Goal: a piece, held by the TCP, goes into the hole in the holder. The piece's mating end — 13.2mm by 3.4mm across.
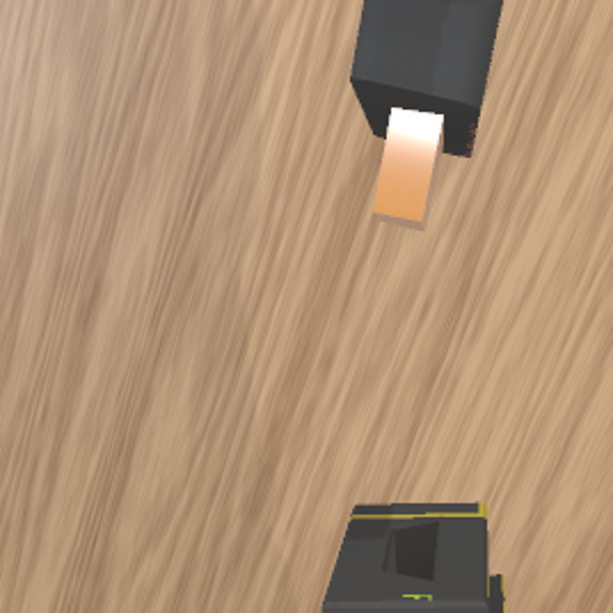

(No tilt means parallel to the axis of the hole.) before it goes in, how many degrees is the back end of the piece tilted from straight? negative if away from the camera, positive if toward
-8°
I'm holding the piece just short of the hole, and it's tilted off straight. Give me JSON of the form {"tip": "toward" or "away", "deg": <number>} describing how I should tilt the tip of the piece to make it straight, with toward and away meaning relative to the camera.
{"tip": "away", "deg": 8}
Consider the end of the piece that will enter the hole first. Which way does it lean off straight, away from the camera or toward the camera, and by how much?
Toward the camera, 8°
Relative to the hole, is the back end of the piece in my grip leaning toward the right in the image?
Yes
